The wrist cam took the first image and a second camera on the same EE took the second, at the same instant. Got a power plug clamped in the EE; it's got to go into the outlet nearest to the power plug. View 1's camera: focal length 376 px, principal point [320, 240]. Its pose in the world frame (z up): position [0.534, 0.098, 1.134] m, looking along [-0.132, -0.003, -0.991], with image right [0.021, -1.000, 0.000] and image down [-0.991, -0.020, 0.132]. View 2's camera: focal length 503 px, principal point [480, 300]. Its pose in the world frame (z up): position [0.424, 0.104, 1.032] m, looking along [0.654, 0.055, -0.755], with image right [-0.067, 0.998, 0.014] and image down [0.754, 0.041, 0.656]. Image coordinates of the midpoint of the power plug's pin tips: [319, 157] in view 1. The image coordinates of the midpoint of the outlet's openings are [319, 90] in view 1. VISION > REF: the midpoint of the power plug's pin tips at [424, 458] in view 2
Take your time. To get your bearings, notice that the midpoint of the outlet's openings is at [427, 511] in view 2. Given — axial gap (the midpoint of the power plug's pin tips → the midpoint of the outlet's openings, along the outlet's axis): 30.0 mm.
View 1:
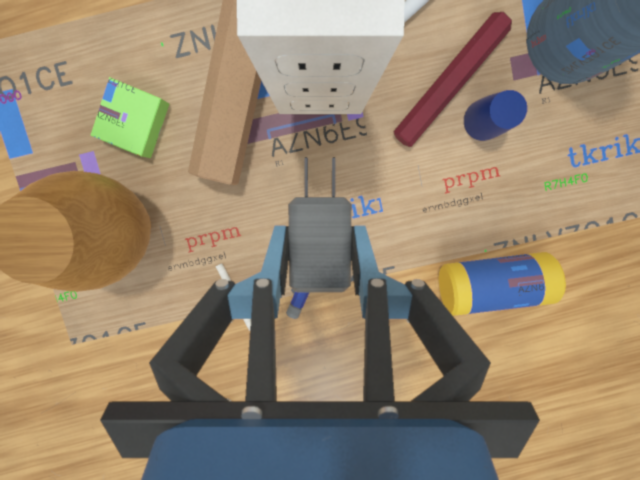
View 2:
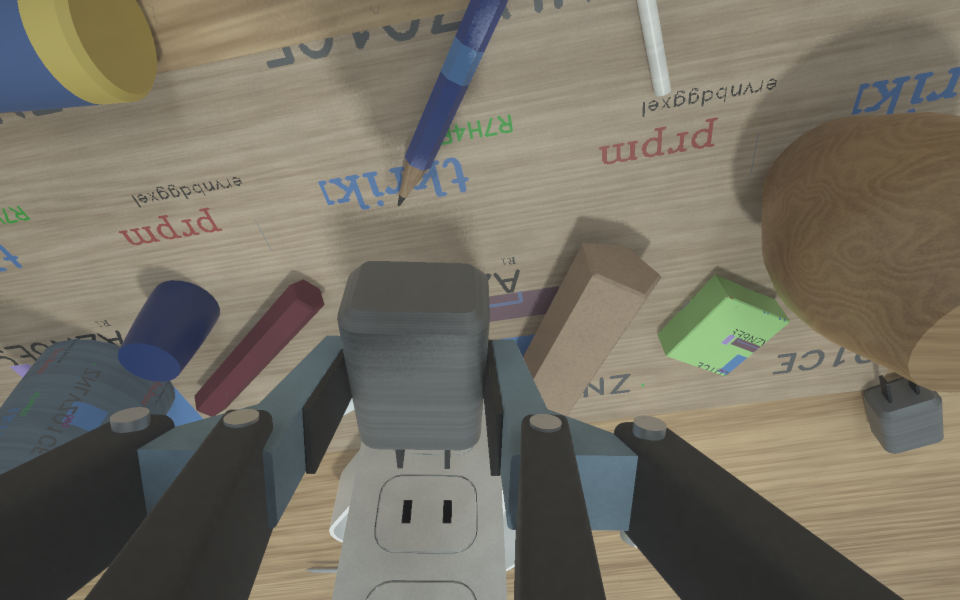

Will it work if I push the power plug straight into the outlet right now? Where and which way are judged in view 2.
Yes. It's lined up and straight, so slide it straight in.
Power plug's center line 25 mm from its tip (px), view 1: [319, 211]
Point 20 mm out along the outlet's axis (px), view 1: [319, 135]
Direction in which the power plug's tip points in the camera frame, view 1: [0.00, -0.99, -0.13]
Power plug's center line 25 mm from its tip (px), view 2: [421, 402]
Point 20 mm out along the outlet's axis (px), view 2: [425, 478]
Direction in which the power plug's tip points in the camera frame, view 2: [-0.05, 0.75, 0.66]
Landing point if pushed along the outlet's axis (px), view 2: [426, 510]
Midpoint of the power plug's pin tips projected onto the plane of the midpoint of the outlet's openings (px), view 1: [319, 90]
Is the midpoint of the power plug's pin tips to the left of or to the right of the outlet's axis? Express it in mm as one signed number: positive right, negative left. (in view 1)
0.1
